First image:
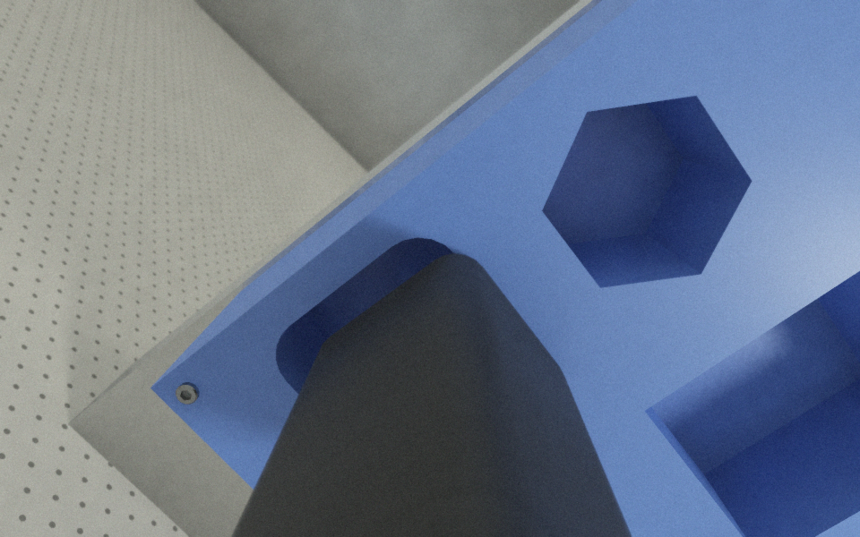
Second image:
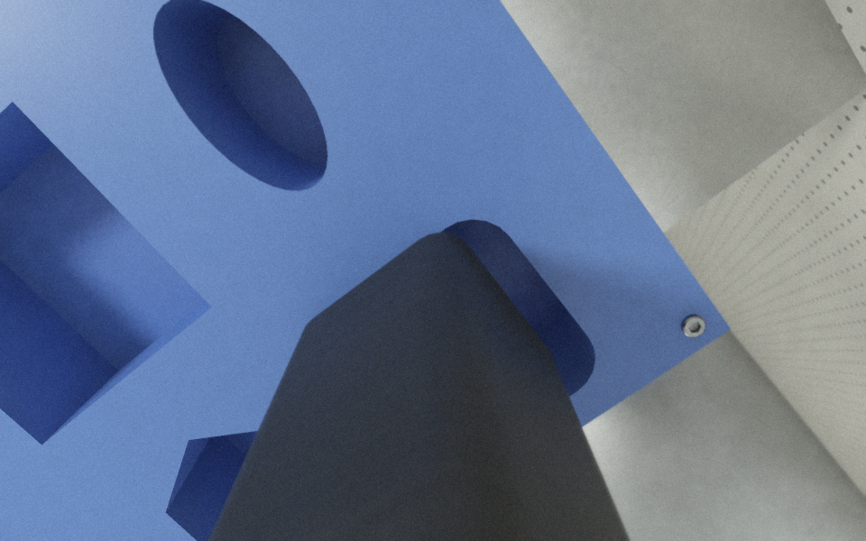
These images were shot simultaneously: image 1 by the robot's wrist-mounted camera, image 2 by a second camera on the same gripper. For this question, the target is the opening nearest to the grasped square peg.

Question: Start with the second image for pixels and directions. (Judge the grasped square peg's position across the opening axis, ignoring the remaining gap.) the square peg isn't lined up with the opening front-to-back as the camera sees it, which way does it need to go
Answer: back, away from the camera
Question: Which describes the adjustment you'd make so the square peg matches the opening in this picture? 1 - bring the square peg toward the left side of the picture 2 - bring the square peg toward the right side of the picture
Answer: 2
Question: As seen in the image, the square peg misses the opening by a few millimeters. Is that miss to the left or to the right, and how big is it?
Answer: To the left, 6.4 mm
